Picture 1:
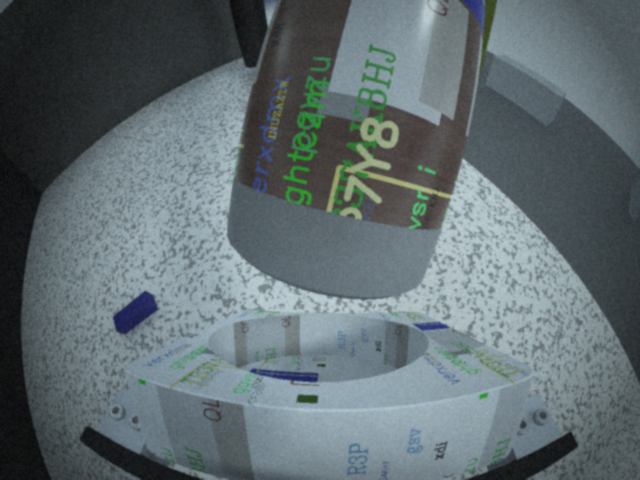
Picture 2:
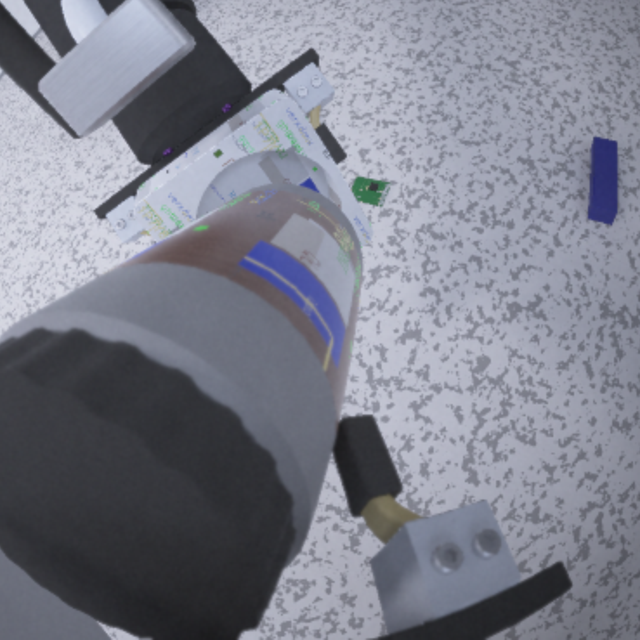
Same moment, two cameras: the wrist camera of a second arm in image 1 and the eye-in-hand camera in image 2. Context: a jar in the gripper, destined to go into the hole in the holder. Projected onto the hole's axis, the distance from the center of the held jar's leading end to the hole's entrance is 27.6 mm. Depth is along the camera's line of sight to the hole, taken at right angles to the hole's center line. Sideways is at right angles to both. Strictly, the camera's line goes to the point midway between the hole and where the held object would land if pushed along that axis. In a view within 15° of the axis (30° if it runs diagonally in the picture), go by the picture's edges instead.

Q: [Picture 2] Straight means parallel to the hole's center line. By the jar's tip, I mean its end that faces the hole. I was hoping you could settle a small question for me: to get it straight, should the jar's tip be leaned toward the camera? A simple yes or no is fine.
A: Yes
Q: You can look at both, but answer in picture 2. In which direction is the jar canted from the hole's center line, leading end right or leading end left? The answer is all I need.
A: Right
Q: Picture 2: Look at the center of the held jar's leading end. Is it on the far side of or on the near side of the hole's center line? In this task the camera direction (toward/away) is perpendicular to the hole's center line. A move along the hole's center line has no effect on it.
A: Far side
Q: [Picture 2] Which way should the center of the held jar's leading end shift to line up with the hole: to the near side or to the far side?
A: Near side
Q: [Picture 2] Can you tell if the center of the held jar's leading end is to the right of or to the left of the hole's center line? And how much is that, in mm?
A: 2 mm left
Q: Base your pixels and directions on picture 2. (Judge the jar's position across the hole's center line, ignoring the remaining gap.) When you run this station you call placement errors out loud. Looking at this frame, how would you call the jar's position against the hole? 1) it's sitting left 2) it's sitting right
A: 1
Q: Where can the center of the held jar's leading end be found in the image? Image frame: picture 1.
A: (326, 247)
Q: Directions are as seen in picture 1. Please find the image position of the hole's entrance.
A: (318, 335)
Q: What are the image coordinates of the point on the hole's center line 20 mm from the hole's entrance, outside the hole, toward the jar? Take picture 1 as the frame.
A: (319, 271)
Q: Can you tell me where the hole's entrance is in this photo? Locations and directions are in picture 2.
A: (270, 223)
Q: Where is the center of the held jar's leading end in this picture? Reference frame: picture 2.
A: (282, 263)
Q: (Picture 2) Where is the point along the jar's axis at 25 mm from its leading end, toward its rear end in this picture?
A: (267, 286)
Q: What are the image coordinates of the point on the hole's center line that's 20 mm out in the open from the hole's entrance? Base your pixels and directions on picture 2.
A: (280, 245)
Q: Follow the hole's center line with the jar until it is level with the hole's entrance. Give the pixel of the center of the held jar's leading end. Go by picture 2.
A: (269, 230)
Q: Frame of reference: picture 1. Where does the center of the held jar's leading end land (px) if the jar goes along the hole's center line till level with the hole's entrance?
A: (326, 333)
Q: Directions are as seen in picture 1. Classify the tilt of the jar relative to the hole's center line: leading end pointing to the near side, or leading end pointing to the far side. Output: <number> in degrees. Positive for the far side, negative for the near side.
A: 24.9
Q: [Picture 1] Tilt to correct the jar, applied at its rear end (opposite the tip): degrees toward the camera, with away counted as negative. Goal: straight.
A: -24.9°
